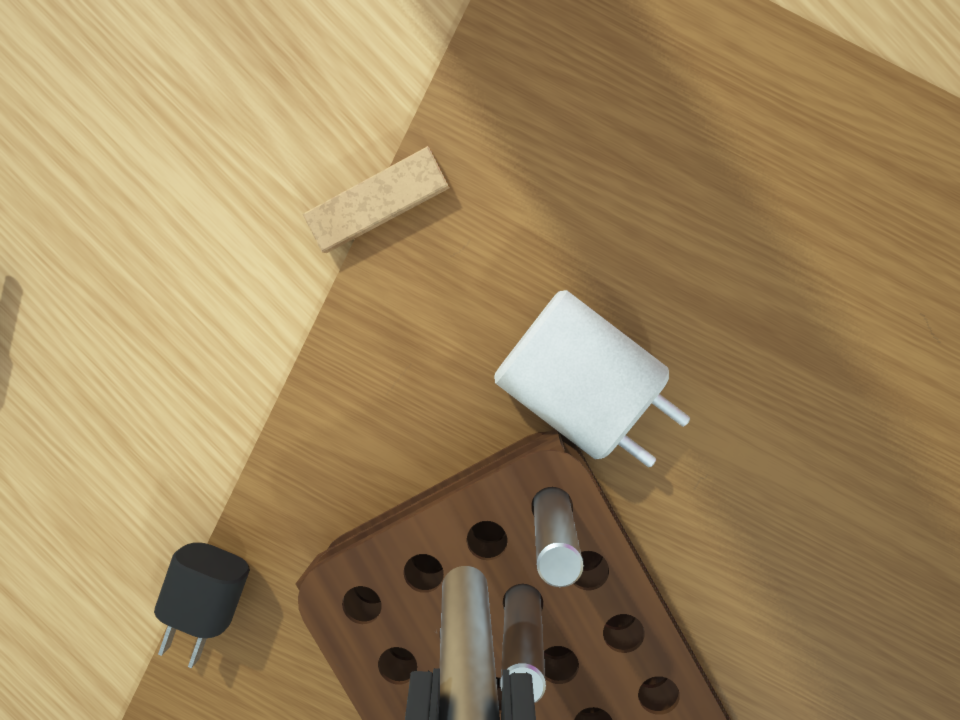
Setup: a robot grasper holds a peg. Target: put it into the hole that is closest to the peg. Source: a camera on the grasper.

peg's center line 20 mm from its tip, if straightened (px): (457, 623)

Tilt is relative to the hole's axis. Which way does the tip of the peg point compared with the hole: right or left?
Left

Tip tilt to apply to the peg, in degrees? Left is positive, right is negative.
-7°
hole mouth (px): (487, 540)
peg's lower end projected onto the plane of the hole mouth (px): (476, 525)

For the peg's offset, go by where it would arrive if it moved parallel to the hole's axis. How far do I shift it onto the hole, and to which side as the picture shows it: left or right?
4.4 mm to the right
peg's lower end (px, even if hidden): (464, 585)
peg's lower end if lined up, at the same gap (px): (478, 604)
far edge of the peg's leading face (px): (461, 602)

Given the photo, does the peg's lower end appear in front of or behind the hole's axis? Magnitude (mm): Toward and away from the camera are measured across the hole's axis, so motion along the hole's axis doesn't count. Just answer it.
4.8 mm in front

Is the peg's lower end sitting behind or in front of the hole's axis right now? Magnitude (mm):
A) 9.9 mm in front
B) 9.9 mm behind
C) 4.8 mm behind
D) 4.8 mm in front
D
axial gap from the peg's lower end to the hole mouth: 44.6 mm

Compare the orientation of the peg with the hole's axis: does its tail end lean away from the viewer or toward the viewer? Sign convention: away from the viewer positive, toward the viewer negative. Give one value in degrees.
+5
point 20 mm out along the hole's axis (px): (483, 565)
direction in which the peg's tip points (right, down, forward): [-0.03, -0.20, 0.98]
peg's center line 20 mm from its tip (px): (466, 630)
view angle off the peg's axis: 31°
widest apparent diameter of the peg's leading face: 40 px
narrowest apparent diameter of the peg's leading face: 36 px
